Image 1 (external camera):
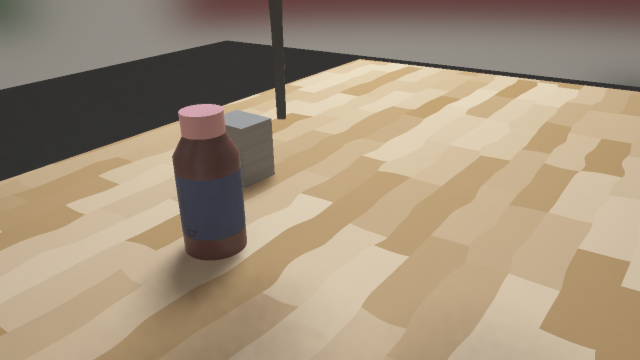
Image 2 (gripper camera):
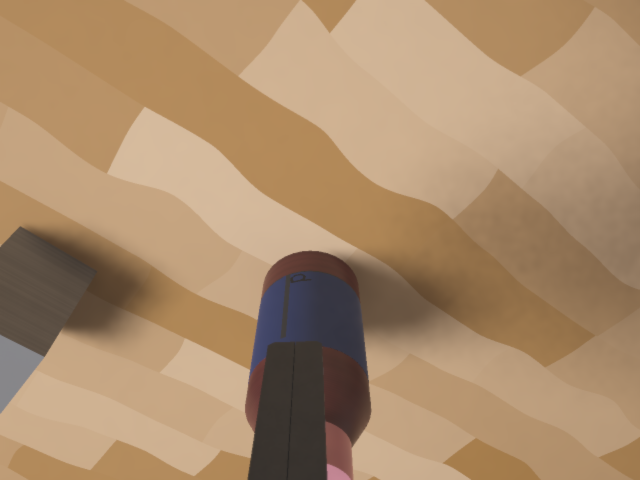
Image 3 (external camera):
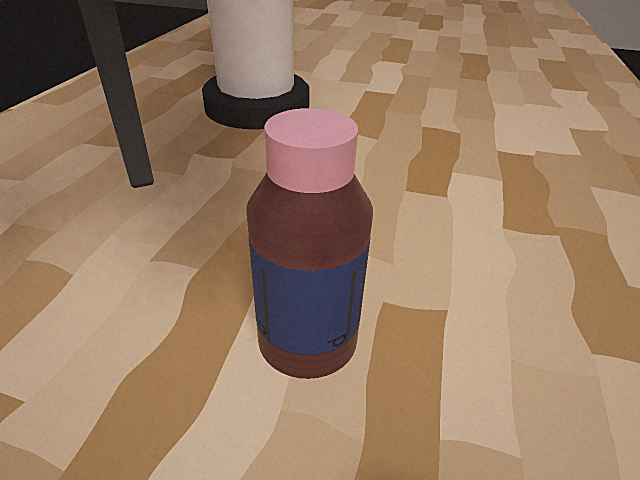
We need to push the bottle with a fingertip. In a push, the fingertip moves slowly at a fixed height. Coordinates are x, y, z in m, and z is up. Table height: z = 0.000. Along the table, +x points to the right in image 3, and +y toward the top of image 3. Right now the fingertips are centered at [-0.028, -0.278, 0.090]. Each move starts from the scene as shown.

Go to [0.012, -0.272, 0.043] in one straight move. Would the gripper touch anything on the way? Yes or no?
Yes

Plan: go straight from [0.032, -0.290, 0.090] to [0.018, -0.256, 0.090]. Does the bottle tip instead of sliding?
Yes.

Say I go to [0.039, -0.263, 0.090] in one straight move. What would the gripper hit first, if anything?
The bottle
